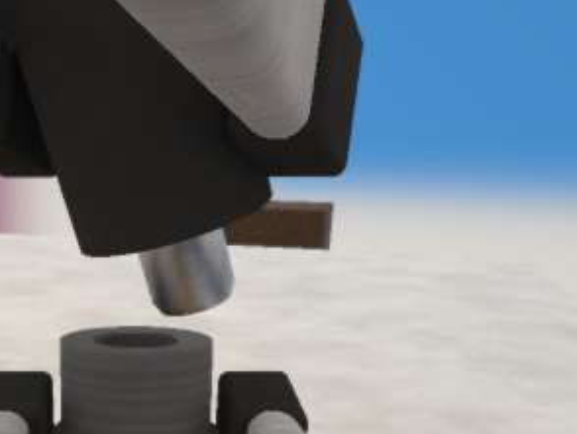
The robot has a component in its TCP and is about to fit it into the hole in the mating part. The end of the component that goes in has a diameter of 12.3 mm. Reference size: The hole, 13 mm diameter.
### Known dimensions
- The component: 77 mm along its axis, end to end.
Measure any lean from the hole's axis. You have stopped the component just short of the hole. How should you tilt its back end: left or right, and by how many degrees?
Right, 16°
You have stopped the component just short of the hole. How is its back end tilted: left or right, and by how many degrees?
Left, 16°
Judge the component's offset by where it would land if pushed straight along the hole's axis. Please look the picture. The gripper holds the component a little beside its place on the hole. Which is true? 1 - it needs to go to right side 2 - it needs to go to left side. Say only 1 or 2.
2
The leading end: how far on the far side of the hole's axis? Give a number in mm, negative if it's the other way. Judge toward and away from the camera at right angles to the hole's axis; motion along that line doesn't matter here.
-3.7
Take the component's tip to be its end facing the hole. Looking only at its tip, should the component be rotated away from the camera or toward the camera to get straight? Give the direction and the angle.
Toward the camera, 9°
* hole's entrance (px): [136, 339]
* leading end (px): [196, 301]
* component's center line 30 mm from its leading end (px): [138, 89]
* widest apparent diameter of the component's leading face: 72 px
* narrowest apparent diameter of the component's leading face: 21 px
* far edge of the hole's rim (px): [137, 331]
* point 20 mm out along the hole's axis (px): [137, 203]
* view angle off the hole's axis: 79°
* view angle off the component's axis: 73°
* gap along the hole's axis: 6.2 mm
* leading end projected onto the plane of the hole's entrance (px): [195, 344]
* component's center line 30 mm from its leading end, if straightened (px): [202, 79]
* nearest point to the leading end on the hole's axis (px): [136, 297]
